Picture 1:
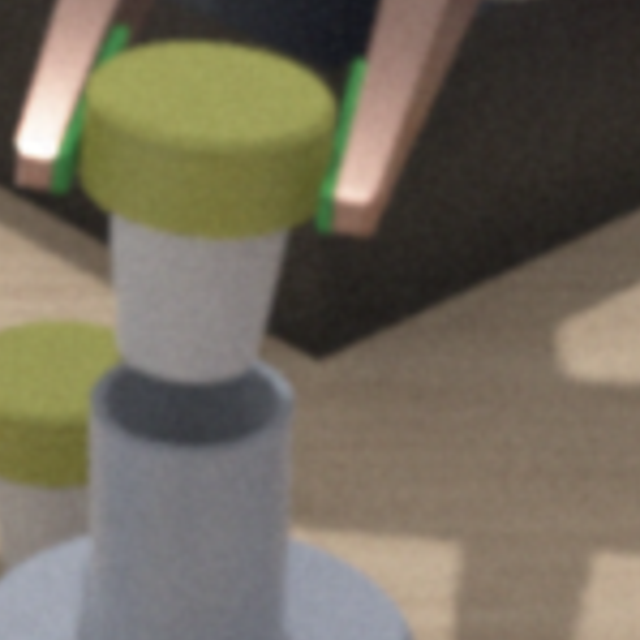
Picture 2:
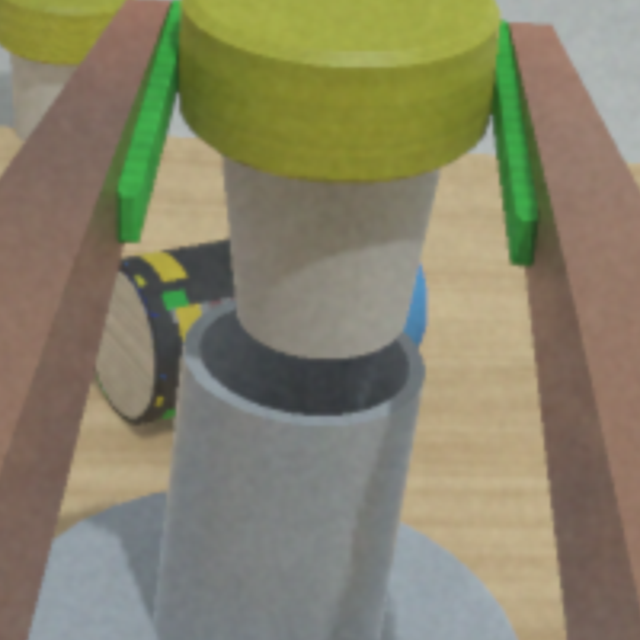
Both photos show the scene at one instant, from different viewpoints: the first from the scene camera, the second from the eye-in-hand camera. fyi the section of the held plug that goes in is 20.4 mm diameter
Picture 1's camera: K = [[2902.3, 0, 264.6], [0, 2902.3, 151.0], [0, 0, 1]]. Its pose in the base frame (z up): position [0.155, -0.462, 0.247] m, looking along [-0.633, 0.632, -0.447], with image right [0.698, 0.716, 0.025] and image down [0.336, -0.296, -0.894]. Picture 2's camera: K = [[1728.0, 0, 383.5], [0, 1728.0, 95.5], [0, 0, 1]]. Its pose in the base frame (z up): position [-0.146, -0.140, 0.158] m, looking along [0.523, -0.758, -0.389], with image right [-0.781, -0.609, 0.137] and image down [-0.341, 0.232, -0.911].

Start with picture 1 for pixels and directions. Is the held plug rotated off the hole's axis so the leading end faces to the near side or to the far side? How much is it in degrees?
Near side, 1°

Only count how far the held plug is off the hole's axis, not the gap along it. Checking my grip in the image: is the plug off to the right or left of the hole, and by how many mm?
Left, 0.7 mm

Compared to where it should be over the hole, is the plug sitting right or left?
left

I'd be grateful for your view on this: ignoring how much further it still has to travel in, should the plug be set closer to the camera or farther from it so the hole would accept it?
closer

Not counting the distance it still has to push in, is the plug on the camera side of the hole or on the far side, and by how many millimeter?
On the far side, 1.7 mm.

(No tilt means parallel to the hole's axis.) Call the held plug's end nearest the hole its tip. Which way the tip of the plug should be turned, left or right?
It should be turned to the right.

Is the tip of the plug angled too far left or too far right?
Too far left
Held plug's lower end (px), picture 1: [186, 347]
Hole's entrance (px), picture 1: [192, 399]
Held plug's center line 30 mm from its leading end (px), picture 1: [209, 117]
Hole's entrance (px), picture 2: [305, 355]
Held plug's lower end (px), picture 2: [321, 311]
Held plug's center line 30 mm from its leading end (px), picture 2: [339, 26]
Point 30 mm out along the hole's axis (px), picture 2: [343, 78]
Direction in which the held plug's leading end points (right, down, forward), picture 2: [-0.07, 0.90, 0.42]
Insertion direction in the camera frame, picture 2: [-0.14, 0.91, 0.39]
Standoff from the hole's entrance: 6.2 mm
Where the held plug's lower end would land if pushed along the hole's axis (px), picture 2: [314, 365]
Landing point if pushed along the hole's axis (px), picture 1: [186, 391]
